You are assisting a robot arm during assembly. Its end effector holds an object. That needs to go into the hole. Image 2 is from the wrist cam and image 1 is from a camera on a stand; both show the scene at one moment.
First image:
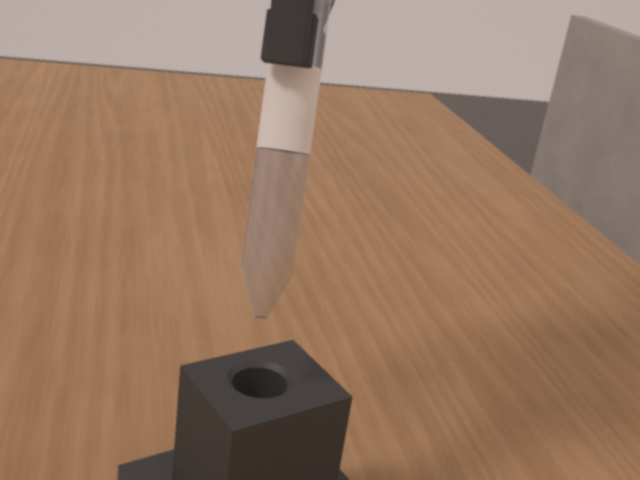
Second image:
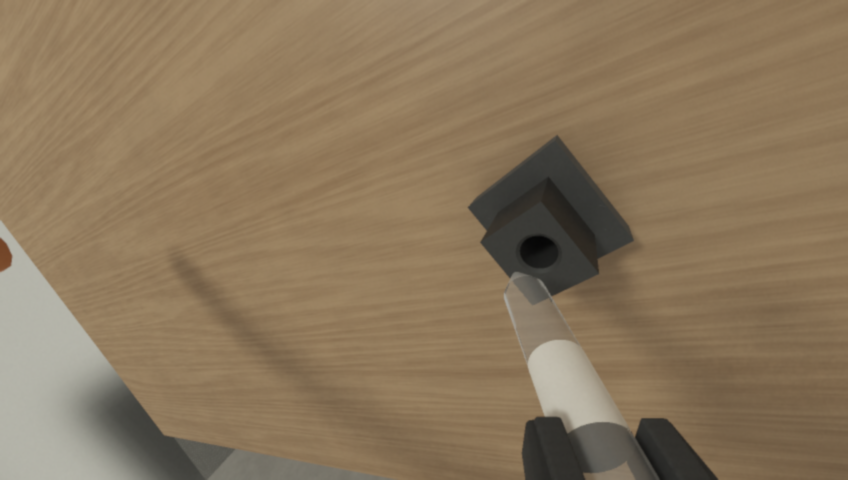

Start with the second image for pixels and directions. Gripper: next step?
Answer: Tilt the object's rear end 20° left and 5° to the far side, pivoting on its tip. Shift the object 7 mm right. Then slide it straight in.
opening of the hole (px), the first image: [260, 378]
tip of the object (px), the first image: [260, 317]
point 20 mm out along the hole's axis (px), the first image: [266, 328]
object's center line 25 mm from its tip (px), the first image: [271, 240]
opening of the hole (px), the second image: [538, 253]
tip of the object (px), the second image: [516, 276]
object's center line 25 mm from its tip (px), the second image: [531, 307]
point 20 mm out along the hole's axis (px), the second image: [534, 272]
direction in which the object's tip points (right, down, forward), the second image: [0.03, -0.39, 0.92]
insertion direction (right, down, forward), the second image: [0.38, -0.40, 0.83]
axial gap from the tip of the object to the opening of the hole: 28 mm
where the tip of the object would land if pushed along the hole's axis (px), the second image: [524, 249]
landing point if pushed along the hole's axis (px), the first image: [252, 388]

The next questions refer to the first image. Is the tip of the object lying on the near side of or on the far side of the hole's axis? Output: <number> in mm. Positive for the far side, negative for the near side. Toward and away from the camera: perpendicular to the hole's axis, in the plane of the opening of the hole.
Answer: -7
